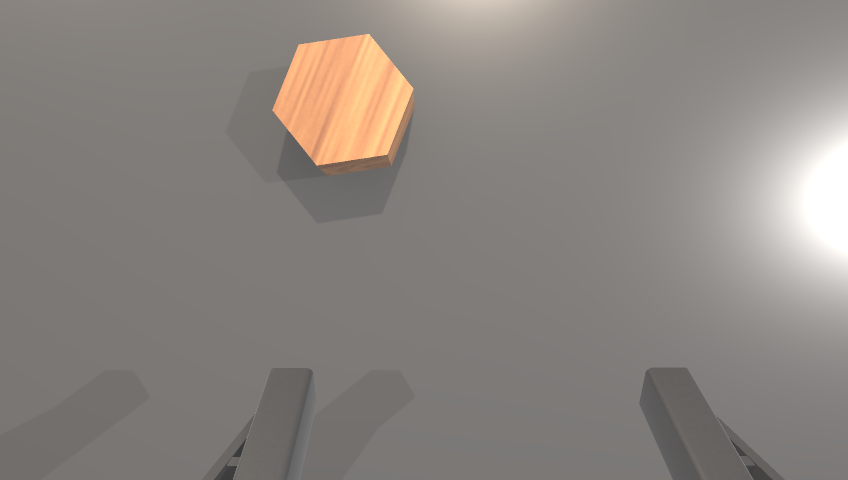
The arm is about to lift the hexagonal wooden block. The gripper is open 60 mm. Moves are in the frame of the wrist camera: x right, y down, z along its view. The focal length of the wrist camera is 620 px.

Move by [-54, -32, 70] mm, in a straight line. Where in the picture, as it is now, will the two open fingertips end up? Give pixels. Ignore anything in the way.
[172, 222] and [375, 222]

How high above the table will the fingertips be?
-12 mm

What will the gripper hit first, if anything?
The table
